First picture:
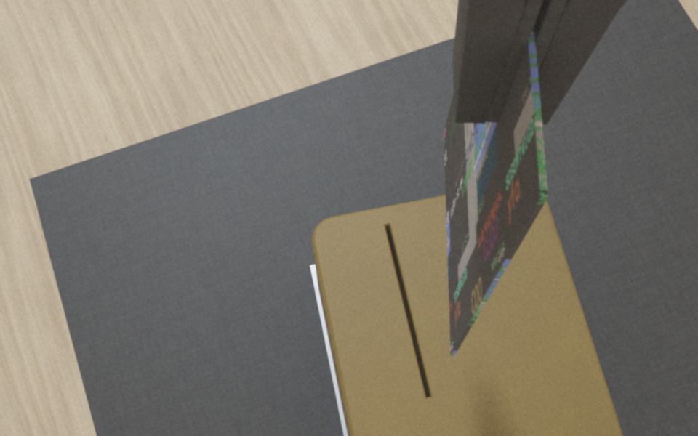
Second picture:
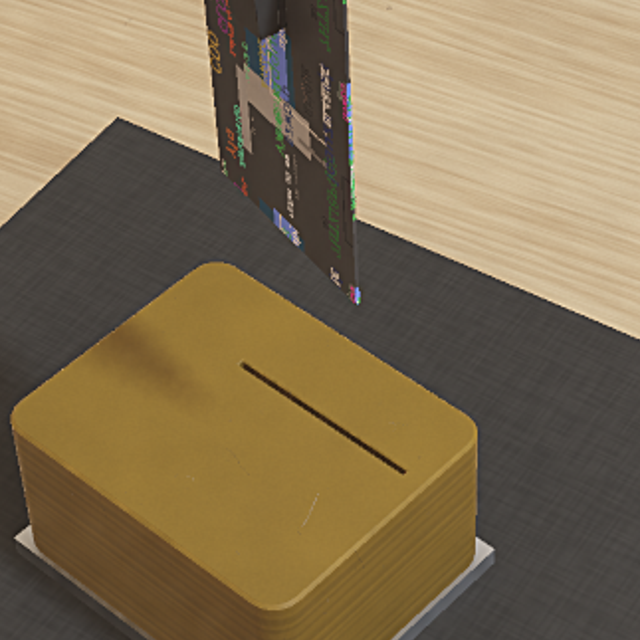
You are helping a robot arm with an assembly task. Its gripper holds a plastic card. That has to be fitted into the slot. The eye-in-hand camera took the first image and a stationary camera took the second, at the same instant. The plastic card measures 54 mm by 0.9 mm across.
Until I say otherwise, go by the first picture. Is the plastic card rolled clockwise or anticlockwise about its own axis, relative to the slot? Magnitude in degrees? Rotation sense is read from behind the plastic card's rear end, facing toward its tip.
Clockwise, 13 degrees
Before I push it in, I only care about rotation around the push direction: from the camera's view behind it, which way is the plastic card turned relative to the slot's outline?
Clockwise
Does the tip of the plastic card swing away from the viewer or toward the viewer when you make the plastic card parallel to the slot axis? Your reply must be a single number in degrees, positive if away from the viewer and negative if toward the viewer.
0
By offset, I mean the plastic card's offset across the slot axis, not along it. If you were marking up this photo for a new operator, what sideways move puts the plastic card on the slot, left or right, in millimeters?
Left, 6 mm
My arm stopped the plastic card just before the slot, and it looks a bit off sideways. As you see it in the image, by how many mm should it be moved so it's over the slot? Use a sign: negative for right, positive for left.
+6 mm
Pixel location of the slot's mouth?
[407, 307]
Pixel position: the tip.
[448, 238]
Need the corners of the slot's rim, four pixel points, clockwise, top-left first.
[385, 227], [390, 226], [430, 393], [425, 395]
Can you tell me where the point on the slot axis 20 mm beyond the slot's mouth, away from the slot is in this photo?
[411, 288]
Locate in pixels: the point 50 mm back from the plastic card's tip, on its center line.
[484, 135]
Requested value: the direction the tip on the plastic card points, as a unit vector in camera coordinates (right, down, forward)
[-0.01, 0.37, 0.93]
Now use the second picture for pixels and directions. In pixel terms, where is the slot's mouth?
[320, 416]
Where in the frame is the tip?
[288, 235]
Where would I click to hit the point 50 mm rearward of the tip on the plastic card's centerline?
[276, 65]
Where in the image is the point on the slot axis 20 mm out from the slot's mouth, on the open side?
[318, 360]
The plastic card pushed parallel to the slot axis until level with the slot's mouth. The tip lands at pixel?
[299, 422]
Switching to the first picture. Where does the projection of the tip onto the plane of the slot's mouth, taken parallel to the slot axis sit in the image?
[425, 312]
